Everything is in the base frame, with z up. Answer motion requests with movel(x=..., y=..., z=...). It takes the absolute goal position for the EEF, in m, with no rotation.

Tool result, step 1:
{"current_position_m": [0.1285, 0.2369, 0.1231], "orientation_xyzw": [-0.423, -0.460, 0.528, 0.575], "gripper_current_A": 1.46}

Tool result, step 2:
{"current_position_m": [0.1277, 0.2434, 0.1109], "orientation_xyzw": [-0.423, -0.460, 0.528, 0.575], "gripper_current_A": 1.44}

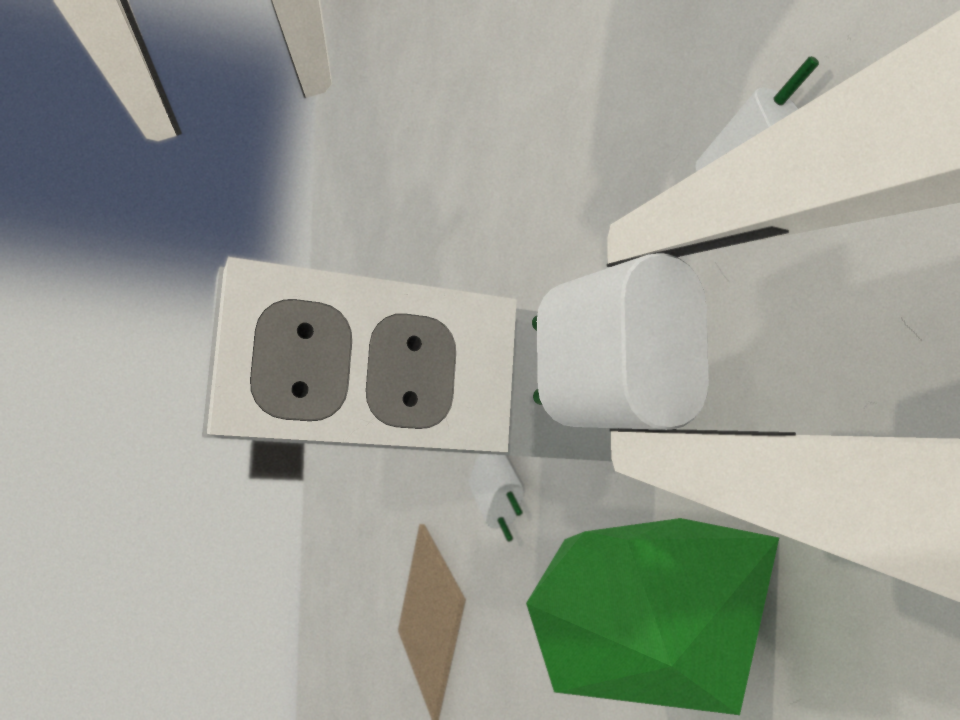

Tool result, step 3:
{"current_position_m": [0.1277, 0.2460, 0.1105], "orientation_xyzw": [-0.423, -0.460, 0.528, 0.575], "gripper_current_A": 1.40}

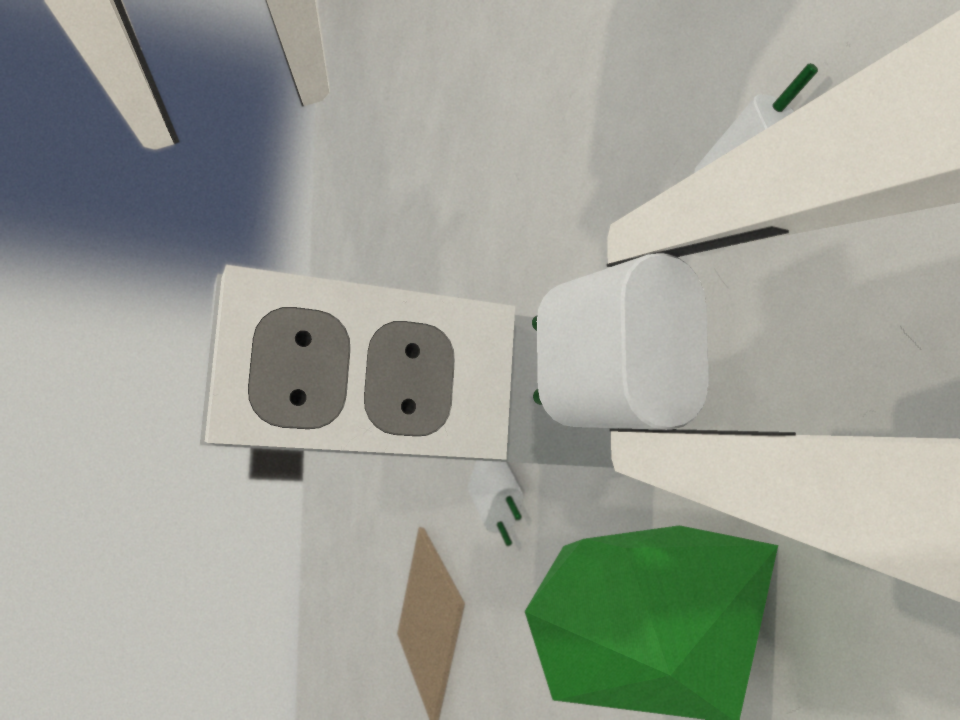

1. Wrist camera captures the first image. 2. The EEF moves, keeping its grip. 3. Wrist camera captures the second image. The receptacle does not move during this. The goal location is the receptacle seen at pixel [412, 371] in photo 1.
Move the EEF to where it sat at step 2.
movel(x=0.1277, y=0.2434, z=0.1109)
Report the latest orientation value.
[-0.423, -0.460, 0.528, 0.575]
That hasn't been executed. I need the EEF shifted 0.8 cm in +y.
movel(x=0.1277, y=0.2540, z=0.1105)
